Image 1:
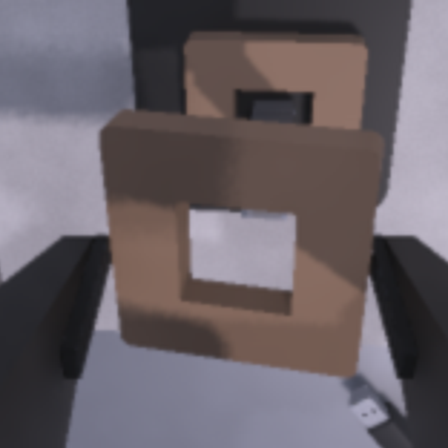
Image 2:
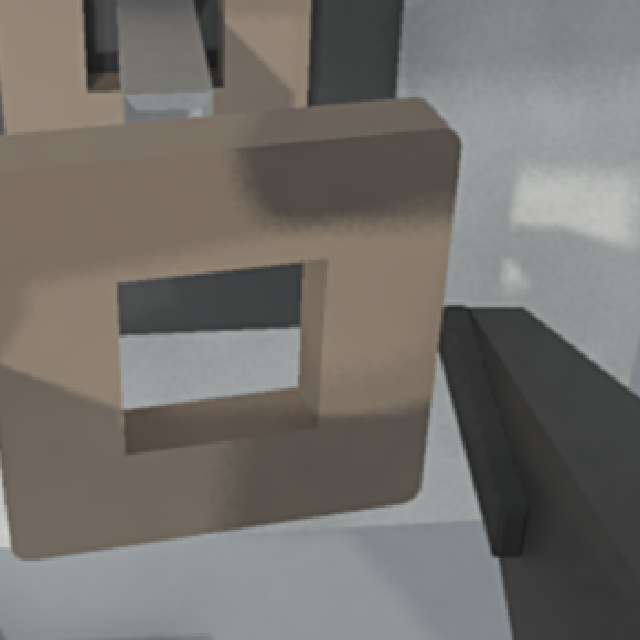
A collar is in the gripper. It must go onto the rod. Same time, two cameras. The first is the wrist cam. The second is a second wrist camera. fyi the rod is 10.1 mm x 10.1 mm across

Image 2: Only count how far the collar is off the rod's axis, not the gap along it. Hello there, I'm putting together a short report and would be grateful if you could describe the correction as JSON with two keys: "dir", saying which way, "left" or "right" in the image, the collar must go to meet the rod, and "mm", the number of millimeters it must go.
{"dir": "left", "mm": 1.1}

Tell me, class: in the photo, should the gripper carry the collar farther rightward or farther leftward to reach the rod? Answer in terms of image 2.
It should carry it farther leftward.

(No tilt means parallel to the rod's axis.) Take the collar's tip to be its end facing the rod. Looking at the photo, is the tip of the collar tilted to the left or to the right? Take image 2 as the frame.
To the left.

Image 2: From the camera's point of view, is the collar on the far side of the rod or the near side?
The far side
